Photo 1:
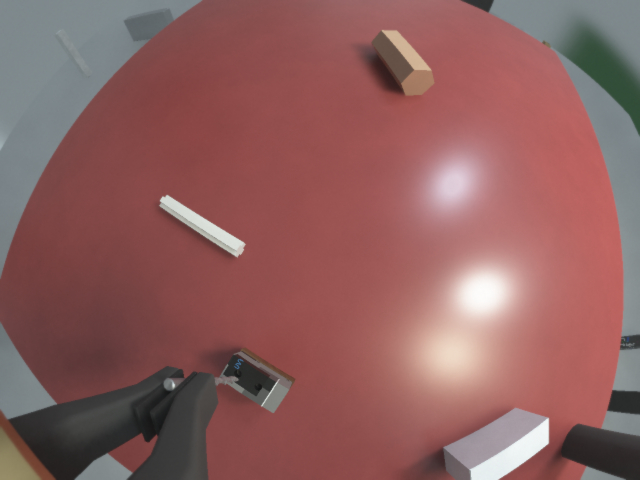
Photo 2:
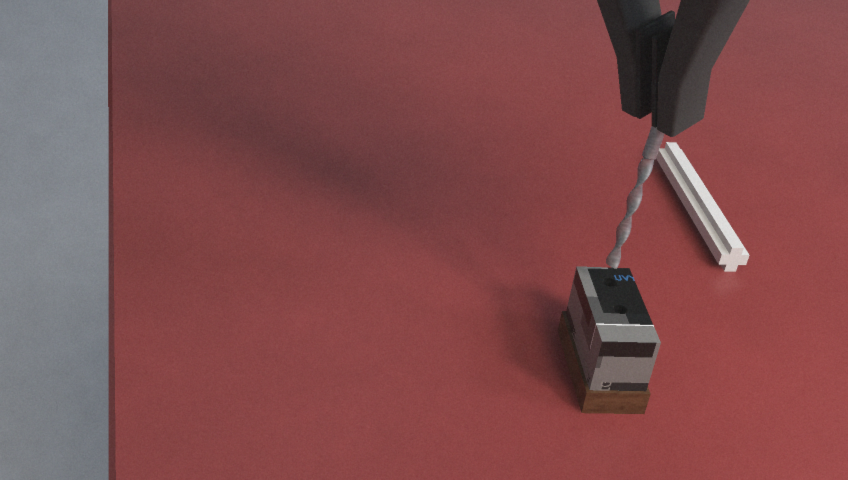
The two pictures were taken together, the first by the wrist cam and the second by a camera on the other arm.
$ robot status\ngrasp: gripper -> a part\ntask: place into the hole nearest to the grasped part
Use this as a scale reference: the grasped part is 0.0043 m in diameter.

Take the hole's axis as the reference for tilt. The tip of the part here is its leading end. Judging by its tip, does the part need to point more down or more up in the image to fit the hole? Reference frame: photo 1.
up
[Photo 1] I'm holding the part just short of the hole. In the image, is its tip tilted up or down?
Down
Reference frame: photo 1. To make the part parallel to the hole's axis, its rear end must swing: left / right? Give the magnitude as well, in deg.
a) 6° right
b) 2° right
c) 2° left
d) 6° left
b
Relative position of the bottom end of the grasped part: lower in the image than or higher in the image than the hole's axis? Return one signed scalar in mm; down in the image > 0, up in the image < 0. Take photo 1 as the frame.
+2.0
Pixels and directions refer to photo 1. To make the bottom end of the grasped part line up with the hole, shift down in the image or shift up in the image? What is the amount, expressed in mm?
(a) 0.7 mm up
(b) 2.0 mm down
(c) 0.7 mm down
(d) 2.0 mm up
d
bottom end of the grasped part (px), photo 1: (234,379)
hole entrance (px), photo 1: (237,373)
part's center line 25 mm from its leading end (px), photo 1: (217,381)
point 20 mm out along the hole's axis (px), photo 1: (226,380)
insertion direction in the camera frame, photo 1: [0.00, 0.32, 0.95]
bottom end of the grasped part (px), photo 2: (611,265)
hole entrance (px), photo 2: (609,282)
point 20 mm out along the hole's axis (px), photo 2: (623,229)
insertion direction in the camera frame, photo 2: [-0.09, 0.82, 0.56]
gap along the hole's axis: 7.6 mm
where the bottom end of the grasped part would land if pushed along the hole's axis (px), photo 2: (606,284)
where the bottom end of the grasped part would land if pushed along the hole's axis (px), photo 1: (238,377)
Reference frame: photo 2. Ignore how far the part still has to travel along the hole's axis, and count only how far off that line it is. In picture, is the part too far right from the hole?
No
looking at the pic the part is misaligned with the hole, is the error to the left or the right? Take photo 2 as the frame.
to the left
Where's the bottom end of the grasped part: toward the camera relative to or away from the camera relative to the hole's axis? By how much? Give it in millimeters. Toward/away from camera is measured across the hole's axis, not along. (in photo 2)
toward, 1.9 mm
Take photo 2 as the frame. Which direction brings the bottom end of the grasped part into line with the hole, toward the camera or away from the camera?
away
